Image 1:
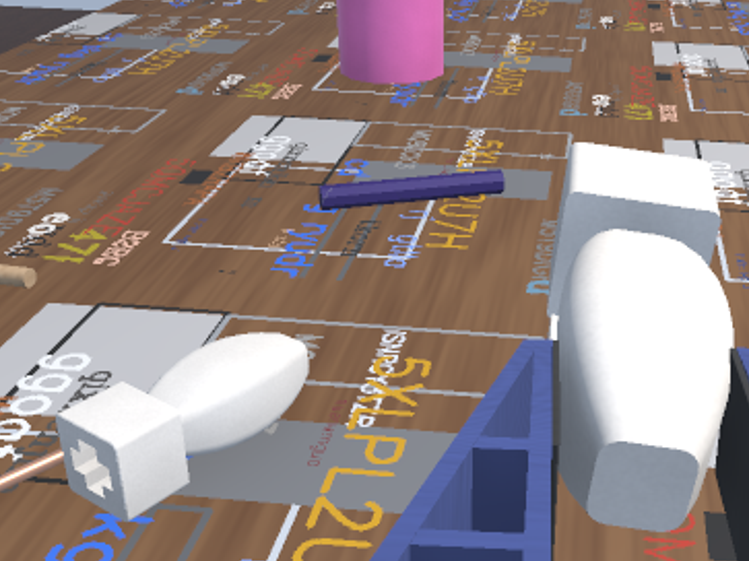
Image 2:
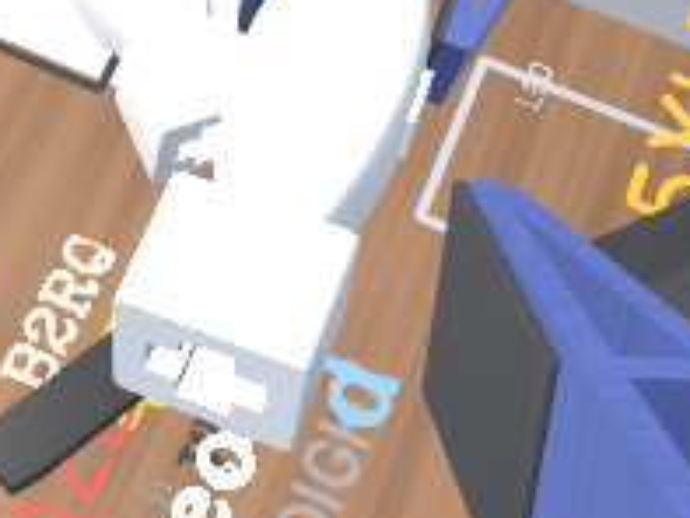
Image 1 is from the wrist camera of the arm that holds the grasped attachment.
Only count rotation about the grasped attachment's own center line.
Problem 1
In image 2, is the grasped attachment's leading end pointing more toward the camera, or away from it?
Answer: Toward

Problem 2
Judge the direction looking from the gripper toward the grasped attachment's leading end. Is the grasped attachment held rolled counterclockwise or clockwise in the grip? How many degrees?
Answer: Clockwise, 6.0°

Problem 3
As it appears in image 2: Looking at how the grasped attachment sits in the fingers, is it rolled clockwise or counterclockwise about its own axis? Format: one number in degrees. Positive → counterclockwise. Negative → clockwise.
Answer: +6.0

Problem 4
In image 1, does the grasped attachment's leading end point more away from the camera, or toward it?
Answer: Away

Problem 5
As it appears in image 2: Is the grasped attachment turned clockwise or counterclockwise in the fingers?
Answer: Counterclockwise
